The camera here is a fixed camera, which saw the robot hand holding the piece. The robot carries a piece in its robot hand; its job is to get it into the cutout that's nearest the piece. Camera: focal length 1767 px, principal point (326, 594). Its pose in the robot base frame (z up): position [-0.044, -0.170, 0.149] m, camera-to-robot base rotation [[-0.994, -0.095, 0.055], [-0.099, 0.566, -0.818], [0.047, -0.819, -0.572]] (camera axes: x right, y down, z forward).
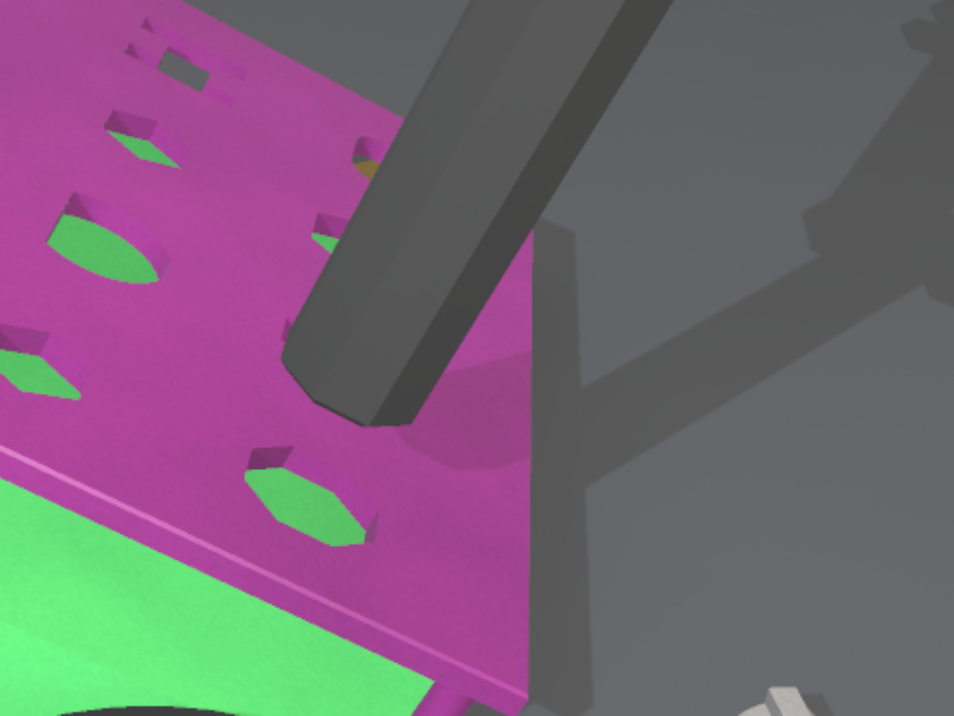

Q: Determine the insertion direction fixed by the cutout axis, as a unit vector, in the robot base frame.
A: [0.41, 0.00, -0.91]

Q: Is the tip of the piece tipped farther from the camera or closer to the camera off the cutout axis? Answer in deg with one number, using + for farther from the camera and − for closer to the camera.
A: 1

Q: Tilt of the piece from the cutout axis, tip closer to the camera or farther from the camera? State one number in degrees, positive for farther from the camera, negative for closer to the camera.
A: 1

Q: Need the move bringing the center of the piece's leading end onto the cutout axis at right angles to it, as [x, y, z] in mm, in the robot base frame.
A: [-2.5, 2.8, -1.1]

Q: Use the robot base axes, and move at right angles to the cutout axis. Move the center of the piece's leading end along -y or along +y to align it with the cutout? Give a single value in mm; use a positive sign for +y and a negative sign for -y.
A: 2.8

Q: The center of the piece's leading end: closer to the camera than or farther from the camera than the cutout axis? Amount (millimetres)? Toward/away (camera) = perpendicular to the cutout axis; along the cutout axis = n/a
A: Farther, 2.3 mm

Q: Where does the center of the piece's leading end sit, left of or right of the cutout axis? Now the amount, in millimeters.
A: Left, 3.2 mm

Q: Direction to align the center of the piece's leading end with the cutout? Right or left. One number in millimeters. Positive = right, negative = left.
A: 3.2

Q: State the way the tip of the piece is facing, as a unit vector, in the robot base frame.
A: [0.40, -0.02, -0.92]
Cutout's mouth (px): (313, 494)
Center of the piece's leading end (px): (345, 384)
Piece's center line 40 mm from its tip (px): (528, 70)
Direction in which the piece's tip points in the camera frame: [-0.44, 0.70, 0.56]
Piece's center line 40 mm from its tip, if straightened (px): (529, 68)
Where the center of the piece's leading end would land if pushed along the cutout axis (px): (294, 471)
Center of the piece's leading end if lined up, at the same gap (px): (365, 407)
